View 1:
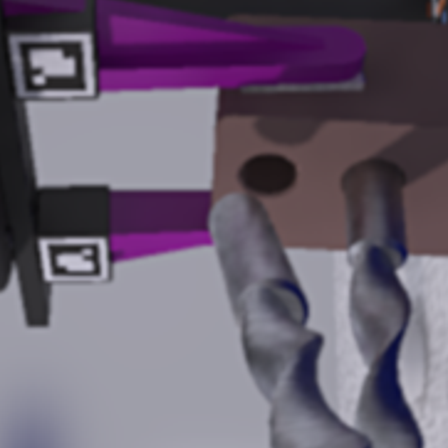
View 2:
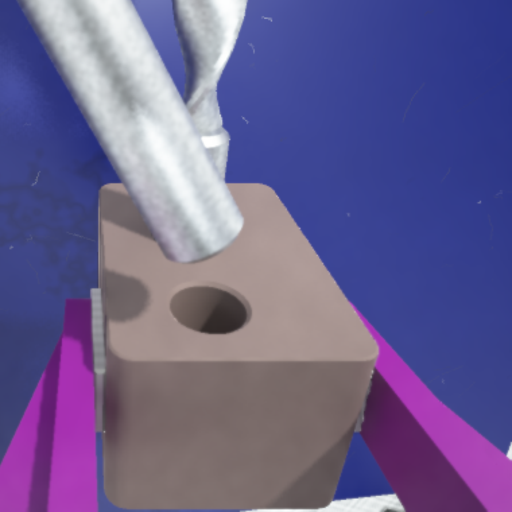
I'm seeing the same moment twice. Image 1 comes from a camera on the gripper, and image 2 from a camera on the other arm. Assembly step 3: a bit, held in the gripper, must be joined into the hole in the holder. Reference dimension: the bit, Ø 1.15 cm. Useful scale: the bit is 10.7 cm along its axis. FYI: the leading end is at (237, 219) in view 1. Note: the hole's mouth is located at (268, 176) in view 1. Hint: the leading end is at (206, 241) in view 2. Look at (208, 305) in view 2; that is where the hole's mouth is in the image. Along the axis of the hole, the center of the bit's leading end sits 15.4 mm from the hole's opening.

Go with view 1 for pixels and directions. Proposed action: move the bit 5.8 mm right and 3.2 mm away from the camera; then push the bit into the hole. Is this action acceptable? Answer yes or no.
No. Tilt the bit's tail end 8° left and 30° away from the camera, pivoting on its leading end. Then make that move, and push it straight in.

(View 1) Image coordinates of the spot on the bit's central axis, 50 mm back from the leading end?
(274, 320)

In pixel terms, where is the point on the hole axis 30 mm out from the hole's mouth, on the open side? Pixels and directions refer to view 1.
(265, 289)

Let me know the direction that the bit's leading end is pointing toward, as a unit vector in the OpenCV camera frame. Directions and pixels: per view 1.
[-0.02, -0.36, 0.93]

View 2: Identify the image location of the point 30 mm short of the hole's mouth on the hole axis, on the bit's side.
(231, 123)

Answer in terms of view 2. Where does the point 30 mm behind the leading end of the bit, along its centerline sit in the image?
(96, 41)

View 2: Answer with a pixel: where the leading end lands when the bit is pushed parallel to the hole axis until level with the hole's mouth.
(195, 331)

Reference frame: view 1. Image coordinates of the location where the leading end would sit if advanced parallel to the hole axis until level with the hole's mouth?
(240, 164)

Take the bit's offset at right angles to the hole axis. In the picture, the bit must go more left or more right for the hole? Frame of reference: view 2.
More right
